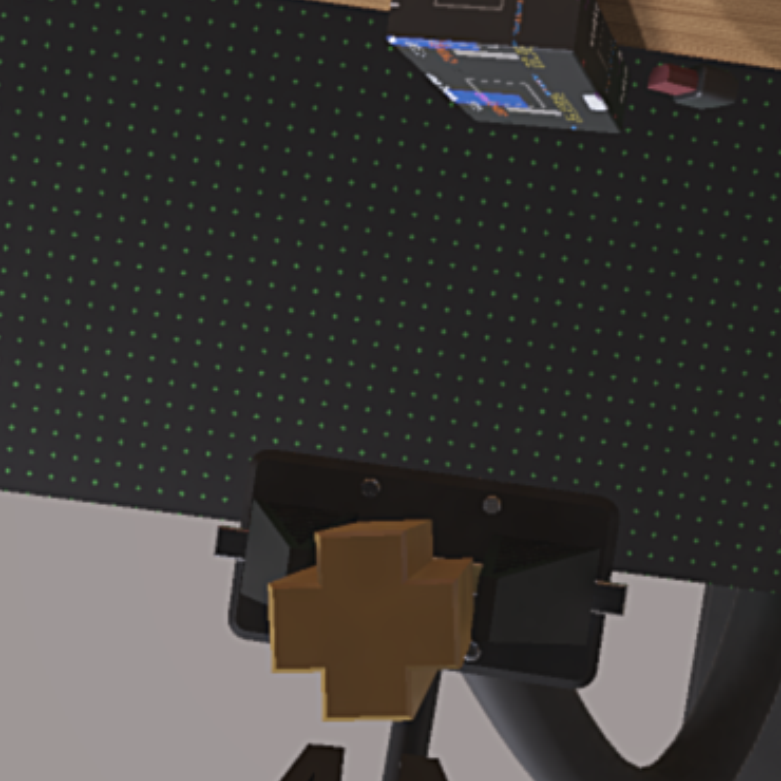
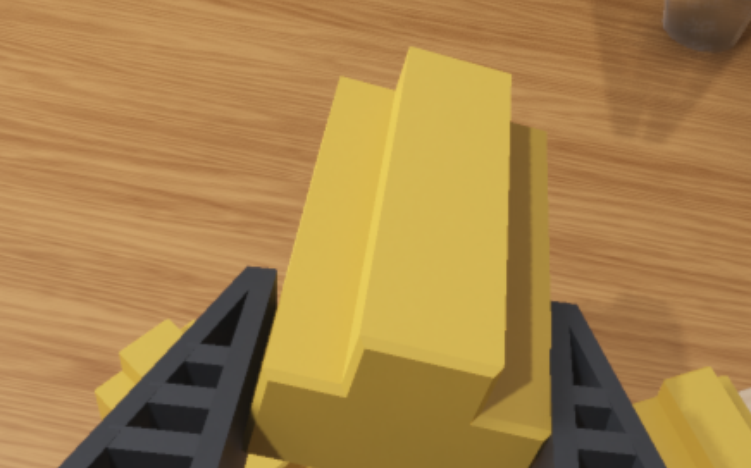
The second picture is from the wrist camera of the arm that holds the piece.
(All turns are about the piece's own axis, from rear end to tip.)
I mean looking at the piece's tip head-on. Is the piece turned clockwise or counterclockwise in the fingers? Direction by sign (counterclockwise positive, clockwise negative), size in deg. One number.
10.0
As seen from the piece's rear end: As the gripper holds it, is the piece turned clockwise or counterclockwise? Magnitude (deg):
clockwise, 10.0°
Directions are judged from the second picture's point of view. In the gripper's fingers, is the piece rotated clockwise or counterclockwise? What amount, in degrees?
clockwise, 10.0°
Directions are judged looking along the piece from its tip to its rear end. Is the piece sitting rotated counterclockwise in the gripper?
yes
